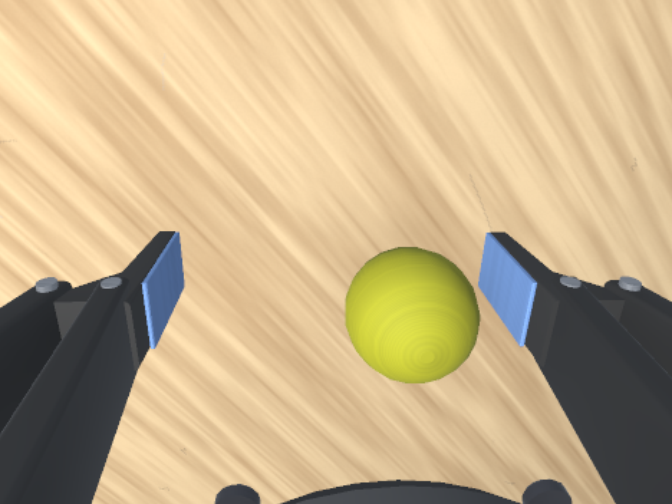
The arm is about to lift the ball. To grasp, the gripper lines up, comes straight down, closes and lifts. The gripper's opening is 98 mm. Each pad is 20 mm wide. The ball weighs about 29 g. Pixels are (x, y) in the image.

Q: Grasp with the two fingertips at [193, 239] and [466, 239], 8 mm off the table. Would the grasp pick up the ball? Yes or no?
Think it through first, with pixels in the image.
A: Way in: clear.
The fingers overlap it by 34 mm from their tips.
They only catch its edge, so the first finger pushes it aside.
Answer: No
